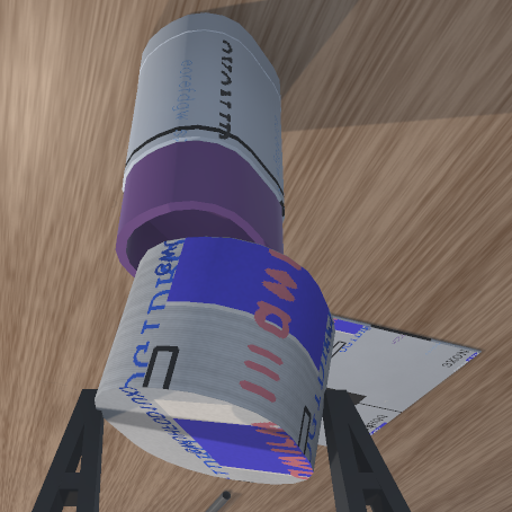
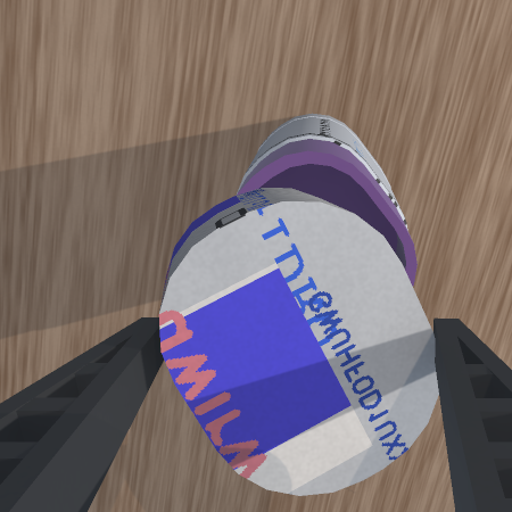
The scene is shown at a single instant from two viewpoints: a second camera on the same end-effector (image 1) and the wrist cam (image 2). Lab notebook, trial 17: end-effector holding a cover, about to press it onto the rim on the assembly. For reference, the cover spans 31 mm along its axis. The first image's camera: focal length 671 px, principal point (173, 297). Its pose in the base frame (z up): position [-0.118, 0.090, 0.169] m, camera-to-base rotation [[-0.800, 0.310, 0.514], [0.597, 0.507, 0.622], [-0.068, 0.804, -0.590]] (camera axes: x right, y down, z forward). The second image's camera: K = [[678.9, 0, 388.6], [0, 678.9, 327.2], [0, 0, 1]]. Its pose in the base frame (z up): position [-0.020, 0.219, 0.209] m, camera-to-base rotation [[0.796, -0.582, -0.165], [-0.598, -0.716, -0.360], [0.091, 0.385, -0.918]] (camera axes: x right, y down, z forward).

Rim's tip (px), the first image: (201, 264)
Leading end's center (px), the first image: (237, 302)
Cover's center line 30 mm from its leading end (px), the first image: (205, 437)
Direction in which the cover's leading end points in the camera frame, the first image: [0.25, -0.85, 0.47]
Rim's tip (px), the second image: (324, 251)
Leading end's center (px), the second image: (283, 309)
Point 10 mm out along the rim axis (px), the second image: (324, 265)
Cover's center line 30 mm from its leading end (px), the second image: (308, 355)
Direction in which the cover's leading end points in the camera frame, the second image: [-0.27, -0.26, 0.93]
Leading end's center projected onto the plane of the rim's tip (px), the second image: (287, 283)
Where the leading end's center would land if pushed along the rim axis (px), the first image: (238, 246)

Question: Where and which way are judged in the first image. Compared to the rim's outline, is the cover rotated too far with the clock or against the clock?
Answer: with

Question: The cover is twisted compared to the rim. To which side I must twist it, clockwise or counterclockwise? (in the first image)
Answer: Counterclockwise

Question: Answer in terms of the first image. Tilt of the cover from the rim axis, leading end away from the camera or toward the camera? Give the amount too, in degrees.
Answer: Toward, 7 degrees

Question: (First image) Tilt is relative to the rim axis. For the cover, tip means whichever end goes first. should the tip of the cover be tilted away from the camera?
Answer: yes

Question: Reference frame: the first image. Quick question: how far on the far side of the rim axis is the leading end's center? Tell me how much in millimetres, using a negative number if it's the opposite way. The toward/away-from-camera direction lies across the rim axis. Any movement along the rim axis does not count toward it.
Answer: -6.8

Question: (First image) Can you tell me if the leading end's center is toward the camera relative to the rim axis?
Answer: Yes

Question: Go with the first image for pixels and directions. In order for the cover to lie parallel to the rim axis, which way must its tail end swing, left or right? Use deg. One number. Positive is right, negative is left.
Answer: +11

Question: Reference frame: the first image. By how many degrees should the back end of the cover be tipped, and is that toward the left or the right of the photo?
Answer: 11°, toward the right.

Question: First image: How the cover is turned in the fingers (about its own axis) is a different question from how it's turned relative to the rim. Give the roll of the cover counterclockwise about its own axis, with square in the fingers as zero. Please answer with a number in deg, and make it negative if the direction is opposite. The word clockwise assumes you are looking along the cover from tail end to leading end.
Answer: +25

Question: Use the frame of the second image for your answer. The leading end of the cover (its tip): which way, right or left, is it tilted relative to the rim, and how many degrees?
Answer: Left, 10°

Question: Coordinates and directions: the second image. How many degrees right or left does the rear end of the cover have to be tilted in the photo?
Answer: 10° left.
